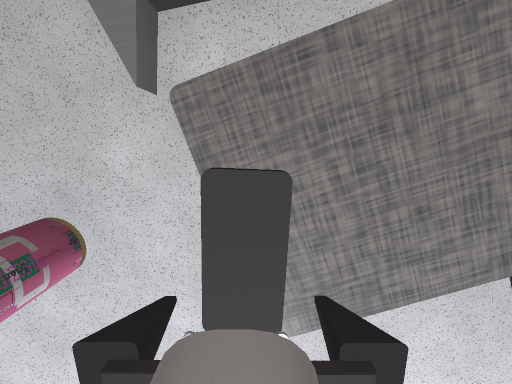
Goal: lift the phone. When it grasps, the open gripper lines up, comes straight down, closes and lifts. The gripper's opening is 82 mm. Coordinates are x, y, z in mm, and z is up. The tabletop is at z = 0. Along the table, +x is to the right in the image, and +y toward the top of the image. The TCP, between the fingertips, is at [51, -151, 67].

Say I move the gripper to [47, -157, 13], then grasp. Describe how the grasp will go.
The fingers miss it, and close on air.

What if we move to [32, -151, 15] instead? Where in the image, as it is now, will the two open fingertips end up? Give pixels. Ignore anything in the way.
[175, 256] and [276, 256]

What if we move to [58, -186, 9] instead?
[210, 290] and [306, 290]

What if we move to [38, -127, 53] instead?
[161, 249] and [291, 249]

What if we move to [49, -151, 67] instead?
[173, 298] and [311, 298]
